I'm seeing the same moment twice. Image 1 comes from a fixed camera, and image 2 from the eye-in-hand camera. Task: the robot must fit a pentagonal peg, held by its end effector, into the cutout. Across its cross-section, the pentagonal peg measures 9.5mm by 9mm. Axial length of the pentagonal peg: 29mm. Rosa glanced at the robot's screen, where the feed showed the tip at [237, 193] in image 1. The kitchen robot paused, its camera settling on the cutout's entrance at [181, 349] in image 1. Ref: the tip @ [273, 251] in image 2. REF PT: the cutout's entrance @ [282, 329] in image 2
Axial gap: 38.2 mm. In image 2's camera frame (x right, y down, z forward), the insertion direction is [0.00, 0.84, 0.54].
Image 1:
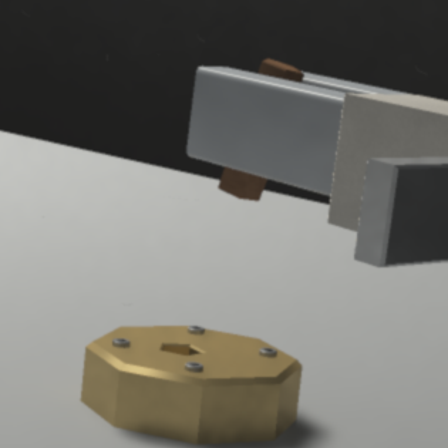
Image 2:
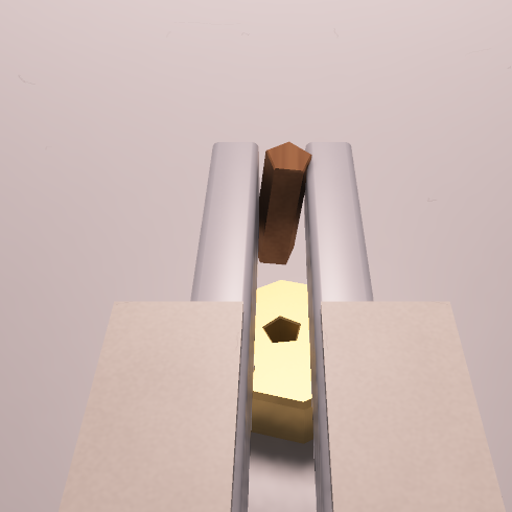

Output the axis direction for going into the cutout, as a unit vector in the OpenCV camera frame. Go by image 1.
[-0.09, 0.99, 0.12]
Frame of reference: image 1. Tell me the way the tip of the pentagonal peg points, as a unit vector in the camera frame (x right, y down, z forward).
[-0.31, 0.93, 0.19]
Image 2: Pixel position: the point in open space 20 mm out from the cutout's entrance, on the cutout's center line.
[282, 272]
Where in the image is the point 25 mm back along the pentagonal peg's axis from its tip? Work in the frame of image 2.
[286, 171]
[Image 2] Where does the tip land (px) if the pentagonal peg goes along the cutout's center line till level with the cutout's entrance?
[274, 370]
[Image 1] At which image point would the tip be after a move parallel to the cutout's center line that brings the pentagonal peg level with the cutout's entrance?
[219, 367]
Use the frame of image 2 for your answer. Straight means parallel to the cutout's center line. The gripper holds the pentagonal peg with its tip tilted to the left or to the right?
The tip is tilted to the left.
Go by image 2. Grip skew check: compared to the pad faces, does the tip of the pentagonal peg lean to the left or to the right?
Left
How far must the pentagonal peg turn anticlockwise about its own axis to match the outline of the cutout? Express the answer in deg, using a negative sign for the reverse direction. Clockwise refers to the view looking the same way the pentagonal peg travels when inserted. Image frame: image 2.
+7
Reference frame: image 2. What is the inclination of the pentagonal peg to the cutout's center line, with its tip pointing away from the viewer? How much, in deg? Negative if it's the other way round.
+12
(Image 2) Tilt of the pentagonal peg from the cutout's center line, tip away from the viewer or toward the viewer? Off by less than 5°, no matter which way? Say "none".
Away
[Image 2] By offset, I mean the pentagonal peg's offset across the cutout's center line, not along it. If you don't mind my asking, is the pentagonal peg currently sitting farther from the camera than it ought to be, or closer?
closer
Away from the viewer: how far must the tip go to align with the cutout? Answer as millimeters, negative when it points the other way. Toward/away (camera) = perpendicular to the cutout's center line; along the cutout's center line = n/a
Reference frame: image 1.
+11.9
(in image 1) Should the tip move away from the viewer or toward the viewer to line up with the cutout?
Away
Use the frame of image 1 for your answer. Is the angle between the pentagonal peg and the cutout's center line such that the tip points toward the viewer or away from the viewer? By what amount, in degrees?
Away, 4°
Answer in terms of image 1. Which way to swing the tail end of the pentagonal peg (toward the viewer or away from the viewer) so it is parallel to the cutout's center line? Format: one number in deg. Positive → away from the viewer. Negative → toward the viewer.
+4
